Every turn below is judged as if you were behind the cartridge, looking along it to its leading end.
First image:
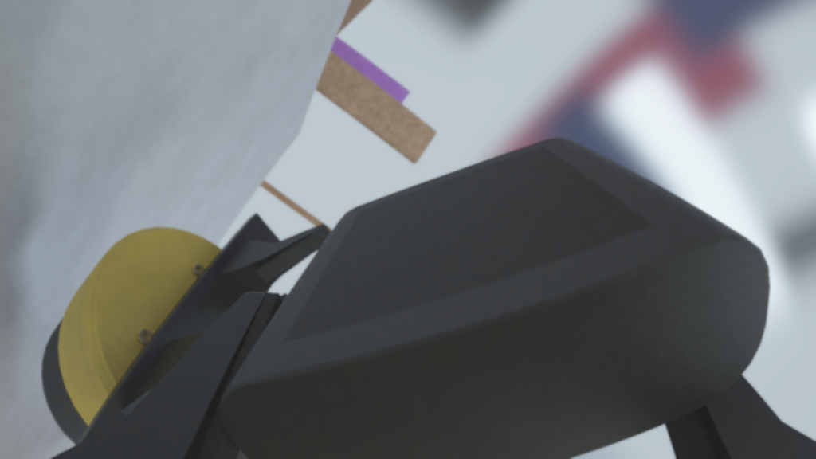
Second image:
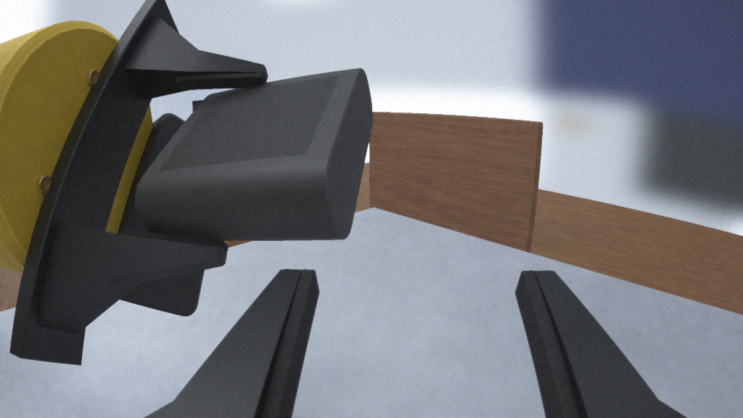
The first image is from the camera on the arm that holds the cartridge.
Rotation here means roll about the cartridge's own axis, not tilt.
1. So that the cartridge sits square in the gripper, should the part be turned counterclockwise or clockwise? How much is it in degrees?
Clockwise, 20.3°
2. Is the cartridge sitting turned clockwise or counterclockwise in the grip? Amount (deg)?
Counterclockwise, 20.3°
